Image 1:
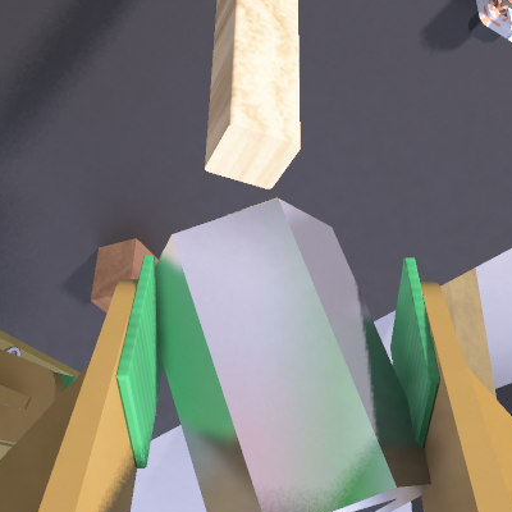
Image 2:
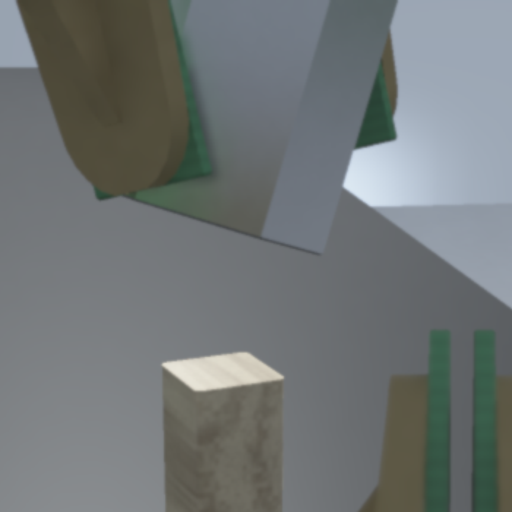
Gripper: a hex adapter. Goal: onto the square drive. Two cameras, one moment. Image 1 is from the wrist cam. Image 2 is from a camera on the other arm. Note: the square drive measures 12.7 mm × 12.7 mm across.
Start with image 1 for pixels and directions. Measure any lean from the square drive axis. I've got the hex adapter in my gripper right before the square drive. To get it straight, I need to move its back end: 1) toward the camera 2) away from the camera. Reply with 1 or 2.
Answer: 1
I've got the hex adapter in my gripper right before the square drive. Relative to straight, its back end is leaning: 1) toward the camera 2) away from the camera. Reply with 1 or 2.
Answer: 2
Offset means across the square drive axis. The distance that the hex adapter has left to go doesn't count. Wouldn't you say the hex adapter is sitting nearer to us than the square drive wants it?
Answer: Yes
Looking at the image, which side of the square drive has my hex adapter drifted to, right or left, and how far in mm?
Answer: Left, 2 mm
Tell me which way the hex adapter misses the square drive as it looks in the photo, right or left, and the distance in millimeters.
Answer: Left, 2 millimeters
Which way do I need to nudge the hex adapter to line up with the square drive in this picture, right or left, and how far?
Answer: Right, 2 mm
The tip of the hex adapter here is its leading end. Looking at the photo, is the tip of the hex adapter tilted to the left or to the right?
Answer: To the left.
